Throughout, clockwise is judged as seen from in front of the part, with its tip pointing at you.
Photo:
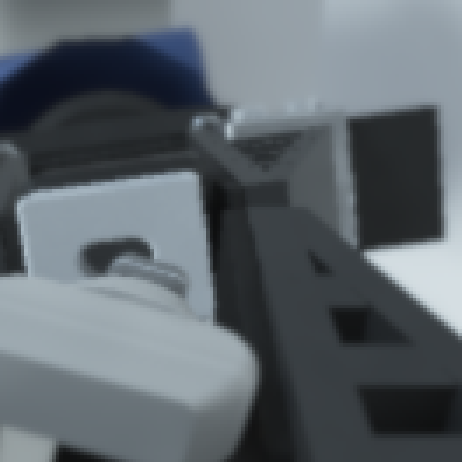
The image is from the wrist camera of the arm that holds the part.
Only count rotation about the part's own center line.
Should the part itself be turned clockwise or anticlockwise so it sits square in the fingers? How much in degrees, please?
14° clockwise
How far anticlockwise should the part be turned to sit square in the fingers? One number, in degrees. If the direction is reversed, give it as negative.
-14
